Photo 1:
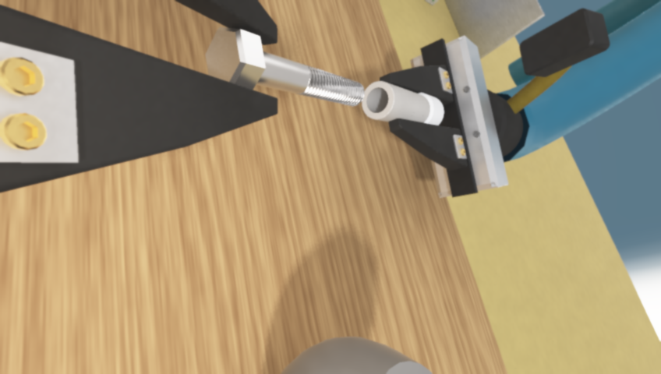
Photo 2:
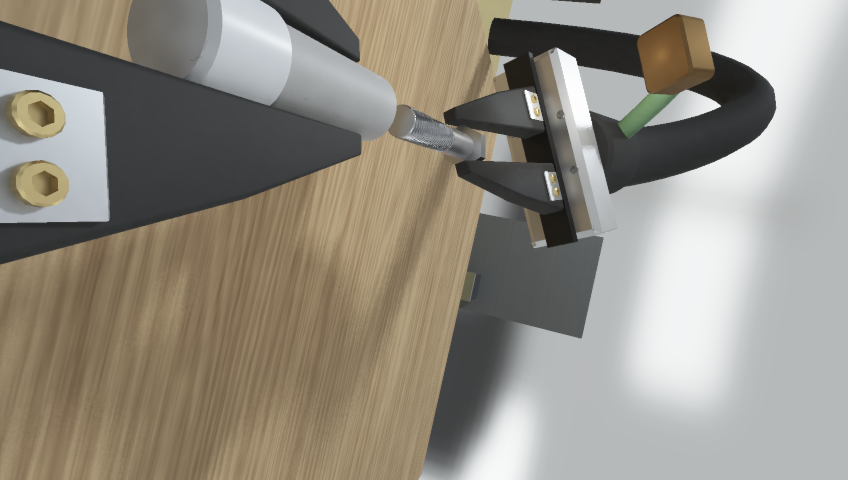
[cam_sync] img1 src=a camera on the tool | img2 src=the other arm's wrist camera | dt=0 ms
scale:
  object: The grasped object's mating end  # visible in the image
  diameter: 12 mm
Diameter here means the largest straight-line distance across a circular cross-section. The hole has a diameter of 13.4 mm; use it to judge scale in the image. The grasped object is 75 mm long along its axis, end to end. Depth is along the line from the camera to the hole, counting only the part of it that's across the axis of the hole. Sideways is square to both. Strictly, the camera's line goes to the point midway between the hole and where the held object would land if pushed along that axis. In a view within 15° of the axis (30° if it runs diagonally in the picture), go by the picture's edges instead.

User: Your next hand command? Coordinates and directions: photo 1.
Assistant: It's lined up and straight, so slide it straight in.
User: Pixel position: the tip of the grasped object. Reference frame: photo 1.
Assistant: x=354, y=94
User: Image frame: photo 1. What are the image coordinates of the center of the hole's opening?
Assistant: x=377, y=100
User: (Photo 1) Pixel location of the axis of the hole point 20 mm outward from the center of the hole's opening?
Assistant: x=356, y=94
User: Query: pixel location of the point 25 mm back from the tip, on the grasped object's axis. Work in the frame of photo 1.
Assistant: x=322, y=85
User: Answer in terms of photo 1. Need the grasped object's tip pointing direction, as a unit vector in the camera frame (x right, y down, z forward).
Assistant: [0.61, -0.05, 0.79]
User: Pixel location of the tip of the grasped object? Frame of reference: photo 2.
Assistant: x=400, y=121
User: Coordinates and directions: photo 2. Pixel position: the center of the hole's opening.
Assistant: x=368, y=108
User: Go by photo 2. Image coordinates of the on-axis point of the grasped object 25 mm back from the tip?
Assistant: x=428, y=132
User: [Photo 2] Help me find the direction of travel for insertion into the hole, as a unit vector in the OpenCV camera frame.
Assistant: [-0.40, 0.05, -0.91]
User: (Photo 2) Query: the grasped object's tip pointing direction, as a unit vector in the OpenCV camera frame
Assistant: [-0.40, 0.05, -0.91]
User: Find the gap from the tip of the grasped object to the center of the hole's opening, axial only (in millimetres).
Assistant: 21.6
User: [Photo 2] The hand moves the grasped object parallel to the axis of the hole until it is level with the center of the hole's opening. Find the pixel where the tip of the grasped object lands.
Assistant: x=368, y=108
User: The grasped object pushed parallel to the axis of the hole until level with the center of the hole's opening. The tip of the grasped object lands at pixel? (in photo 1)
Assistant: x=377, y=100
